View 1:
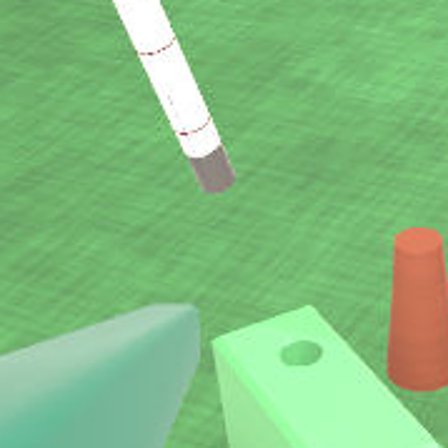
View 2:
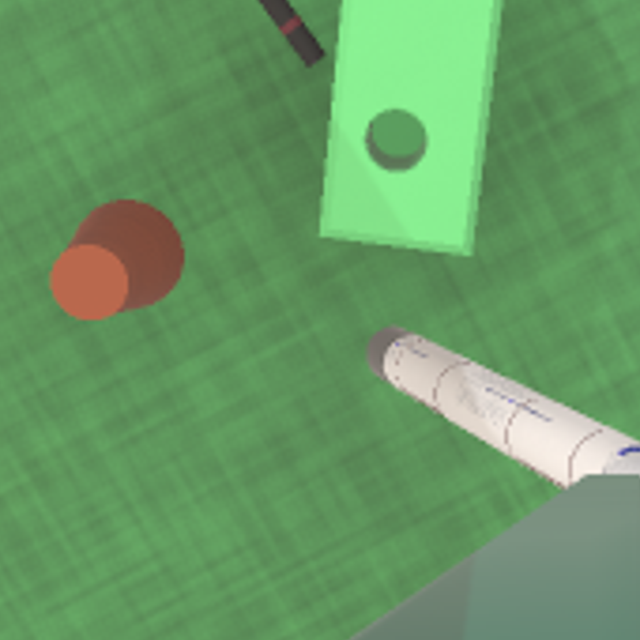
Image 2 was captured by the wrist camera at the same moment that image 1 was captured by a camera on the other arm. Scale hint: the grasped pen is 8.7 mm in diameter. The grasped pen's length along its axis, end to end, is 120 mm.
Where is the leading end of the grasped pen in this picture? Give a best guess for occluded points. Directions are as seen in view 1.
(220, 184)

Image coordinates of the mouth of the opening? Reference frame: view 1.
(300, 352)

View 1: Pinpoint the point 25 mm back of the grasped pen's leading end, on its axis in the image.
(181, 99)

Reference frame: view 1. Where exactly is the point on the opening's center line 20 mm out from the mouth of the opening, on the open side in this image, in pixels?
(292, 281)

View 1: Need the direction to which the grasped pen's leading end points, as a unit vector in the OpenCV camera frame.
[0.23, 0.66, 0.71]

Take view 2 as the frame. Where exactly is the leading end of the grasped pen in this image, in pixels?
(391, 352)

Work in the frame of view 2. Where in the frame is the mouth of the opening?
(396, 141)

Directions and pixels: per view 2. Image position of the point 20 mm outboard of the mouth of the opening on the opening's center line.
(395, 147)

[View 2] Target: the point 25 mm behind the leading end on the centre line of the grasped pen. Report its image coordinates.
(434, 376)

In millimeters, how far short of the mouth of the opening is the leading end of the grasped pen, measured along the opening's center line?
31.0 mm

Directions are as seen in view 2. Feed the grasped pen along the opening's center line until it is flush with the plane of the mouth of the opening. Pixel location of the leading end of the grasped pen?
(393, 323)

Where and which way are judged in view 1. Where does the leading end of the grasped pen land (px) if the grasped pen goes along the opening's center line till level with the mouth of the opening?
(235, 292)

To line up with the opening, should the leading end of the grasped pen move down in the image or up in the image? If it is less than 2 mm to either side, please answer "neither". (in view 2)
Up

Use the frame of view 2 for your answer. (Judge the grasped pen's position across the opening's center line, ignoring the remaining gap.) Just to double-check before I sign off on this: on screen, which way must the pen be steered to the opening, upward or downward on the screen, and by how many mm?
Upward, 31.4 mm

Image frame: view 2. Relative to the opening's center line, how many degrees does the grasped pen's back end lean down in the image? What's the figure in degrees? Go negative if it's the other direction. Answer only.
-1

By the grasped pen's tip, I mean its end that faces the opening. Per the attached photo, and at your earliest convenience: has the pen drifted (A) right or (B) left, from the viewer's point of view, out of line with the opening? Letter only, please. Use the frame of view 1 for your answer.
B
